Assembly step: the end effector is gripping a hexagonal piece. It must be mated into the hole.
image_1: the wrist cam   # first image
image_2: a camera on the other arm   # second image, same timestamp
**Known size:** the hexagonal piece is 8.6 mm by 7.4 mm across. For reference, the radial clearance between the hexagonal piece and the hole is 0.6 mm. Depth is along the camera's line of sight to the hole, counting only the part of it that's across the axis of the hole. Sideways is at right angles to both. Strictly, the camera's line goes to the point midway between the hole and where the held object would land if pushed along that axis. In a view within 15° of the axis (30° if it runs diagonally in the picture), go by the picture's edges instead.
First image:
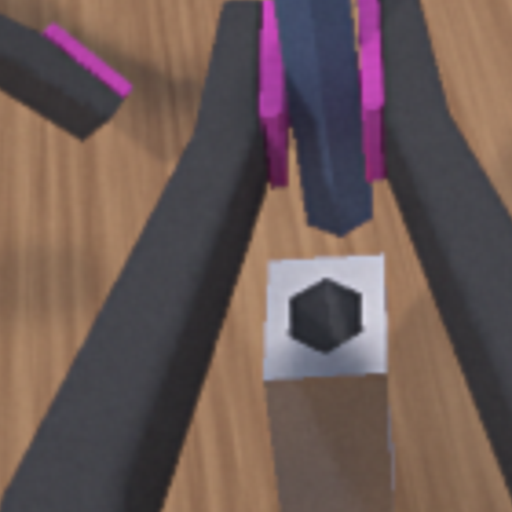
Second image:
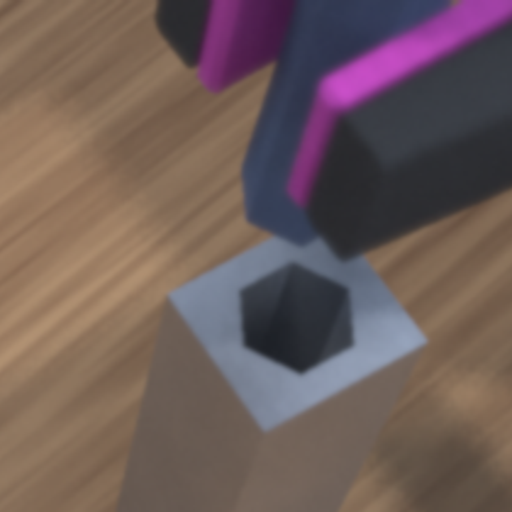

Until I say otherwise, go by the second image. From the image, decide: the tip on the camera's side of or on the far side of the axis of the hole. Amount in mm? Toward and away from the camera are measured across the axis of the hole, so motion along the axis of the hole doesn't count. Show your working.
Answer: The second image: tip at [295, 194], hole at [296, 317]
The first image: tip at [339, 206], hole at [325, 314]
Let g be the gap along the axis, d the offset away from the second image's camera, and s the offset to the right in the second image
s ≈ -3.1 mm
In the second image it looks 8.0 mm out along the axis: 0.48 g + 0.88 d + 0.02 s = 8.0
In the first image it looks 10.8 mm out along the axis: 0.56 g - 0.69 d - 0.46 s = 10.8
Solving: g = 16.8 mm, d = 0.0 mm
Final answer: 0.0 mm
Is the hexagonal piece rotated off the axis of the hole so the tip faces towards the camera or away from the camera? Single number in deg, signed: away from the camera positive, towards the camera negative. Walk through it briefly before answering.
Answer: If it were straight, the hexagonal piece would be seen about 32° from end-on
It's seen about 31° from end-on
Its top leans 32 - 31 = 1° towards the camera, so its tip points away from the camera
Final answer: 1
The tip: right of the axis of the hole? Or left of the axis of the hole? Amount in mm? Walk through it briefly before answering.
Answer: Tip at [295, 194], hole at [296, 317]
Gap along the axis ≈ 16.7 mm
Pushed straight in, it lands at [258, 305]
Its miss has a component of 39.8 px left
Scale that way ≈ 12.95 px/mm
Offset = 39.8 / 12.95 = 3.1 mm
Final answer: 3.1 mm left
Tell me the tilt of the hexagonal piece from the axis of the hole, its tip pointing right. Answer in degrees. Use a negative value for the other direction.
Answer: -2
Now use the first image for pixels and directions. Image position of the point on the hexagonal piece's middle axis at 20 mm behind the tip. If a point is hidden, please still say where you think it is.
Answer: [323, 81]
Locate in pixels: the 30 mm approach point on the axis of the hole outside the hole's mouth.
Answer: [311, 141]
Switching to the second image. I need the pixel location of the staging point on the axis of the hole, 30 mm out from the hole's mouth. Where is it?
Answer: [378, 100]
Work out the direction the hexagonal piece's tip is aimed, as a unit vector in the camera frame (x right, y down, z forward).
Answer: [0.01, 0.30, 0.95]
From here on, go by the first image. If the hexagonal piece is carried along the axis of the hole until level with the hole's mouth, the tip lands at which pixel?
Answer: [346, 298]
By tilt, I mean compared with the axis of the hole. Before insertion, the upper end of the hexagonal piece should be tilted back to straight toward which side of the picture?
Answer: Right
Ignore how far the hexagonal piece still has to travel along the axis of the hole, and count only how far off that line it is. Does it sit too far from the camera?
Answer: Yes.
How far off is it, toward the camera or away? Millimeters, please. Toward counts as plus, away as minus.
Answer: -1.7 mm
